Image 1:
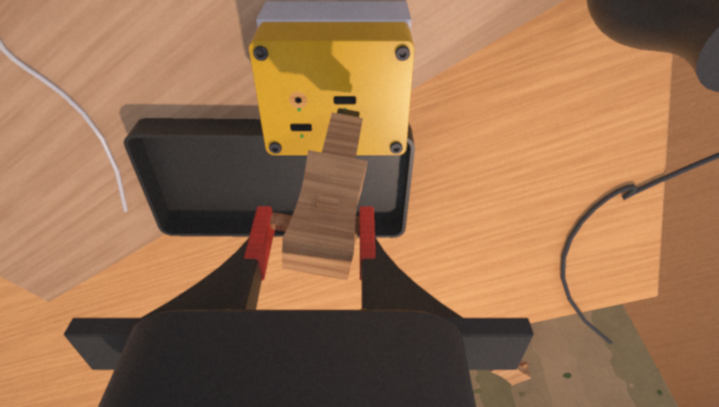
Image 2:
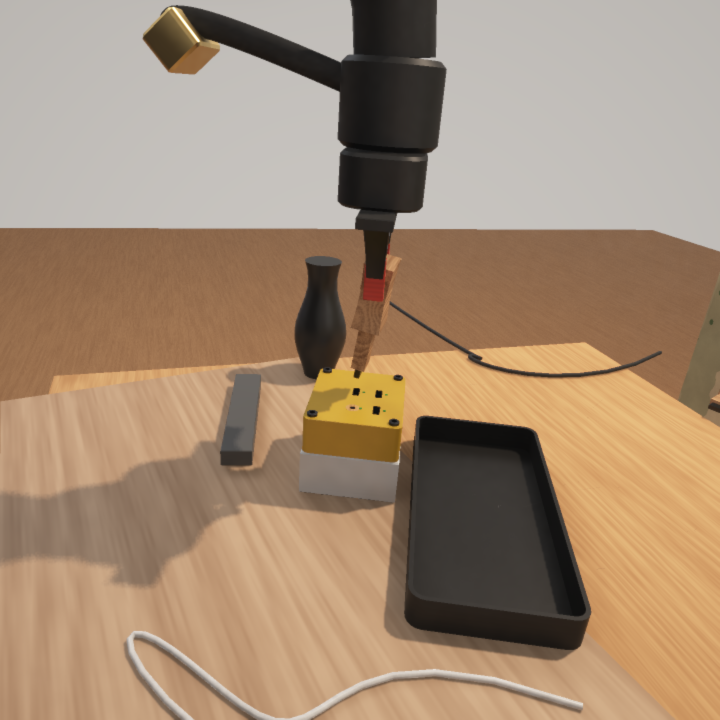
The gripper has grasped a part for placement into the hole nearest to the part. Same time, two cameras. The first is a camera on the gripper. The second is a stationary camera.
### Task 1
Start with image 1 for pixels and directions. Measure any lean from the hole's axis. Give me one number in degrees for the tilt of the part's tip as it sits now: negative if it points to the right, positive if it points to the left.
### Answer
-6.2°
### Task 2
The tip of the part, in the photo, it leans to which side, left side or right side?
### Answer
right
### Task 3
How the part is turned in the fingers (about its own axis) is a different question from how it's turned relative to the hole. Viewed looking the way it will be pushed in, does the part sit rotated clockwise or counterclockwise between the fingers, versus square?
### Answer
clockwise
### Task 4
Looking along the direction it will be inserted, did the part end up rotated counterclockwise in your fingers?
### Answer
No
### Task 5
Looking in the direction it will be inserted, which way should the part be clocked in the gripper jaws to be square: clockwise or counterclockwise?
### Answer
Counterclockwise
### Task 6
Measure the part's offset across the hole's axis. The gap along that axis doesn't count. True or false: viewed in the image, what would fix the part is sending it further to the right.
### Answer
False
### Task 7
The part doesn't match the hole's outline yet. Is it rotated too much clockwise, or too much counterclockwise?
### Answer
It's rotated too much clockwise.
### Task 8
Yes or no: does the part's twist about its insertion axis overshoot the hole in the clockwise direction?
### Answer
Yes
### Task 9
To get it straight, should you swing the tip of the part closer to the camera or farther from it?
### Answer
farther
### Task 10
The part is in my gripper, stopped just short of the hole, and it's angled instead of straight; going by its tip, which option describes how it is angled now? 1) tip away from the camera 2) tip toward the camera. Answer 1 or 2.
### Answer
2
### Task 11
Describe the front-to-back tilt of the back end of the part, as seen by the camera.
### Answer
Leaning away from the camera
